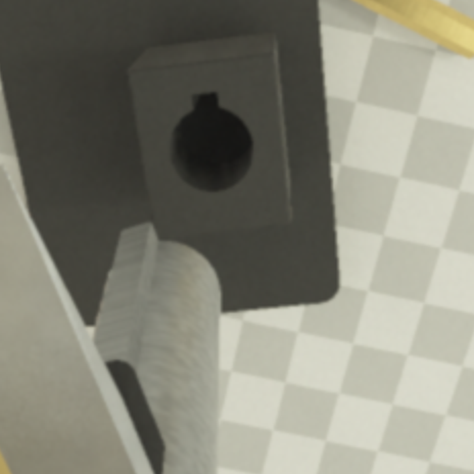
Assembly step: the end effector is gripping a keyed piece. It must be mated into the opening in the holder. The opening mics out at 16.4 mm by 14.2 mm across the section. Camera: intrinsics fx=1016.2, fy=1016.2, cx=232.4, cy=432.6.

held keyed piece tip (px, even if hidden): (163, 291)
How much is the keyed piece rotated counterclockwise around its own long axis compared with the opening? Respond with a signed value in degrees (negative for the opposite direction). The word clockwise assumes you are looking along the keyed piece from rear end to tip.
11
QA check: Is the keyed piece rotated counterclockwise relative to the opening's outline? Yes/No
Yes
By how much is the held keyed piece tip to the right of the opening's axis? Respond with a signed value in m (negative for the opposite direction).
-0.0018
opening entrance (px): (211, 149)
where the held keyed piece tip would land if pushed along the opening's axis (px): (200, 169)
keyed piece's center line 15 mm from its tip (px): (155, 350)
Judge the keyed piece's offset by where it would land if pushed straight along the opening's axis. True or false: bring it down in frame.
False
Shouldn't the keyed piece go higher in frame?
Yes
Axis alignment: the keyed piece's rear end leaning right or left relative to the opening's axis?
right
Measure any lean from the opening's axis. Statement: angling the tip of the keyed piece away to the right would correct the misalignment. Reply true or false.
true
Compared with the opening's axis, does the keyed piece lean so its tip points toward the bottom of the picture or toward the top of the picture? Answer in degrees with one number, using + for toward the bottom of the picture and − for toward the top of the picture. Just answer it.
-4
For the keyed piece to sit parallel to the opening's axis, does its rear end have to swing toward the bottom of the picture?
no
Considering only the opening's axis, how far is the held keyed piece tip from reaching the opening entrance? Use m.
Unclear when looking along the axis: probably 0.0490 to 0.0680 m. A side view would help.
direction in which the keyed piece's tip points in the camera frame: [0.00, -0.52, 0.85]
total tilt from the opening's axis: 5 degrees
